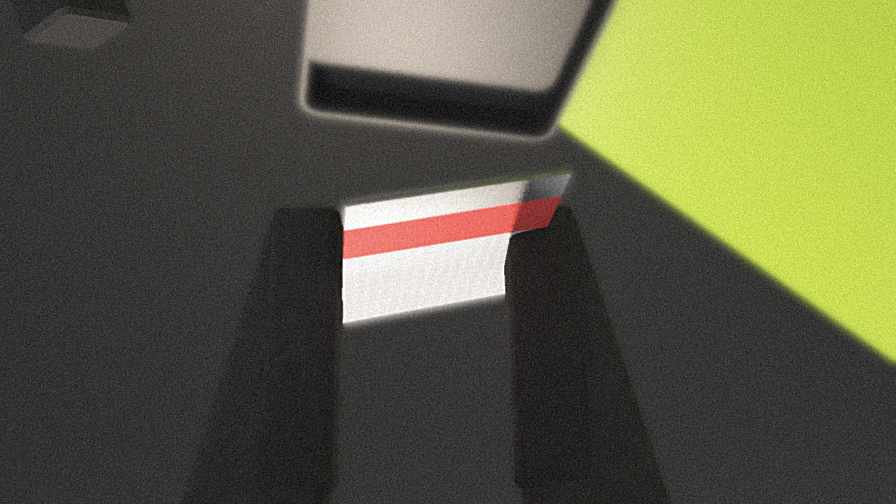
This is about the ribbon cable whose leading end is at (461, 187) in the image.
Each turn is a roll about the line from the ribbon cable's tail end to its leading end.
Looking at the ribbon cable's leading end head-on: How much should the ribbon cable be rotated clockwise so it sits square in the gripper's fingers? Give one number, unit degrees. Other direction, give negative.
13

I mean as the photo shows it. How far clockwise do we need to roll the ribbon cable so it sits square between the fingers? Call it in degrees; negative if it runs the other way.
13

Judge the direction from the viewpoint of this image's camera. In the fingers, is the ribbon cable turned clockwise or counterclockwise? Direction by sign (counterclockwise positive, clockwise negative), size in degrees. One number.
13
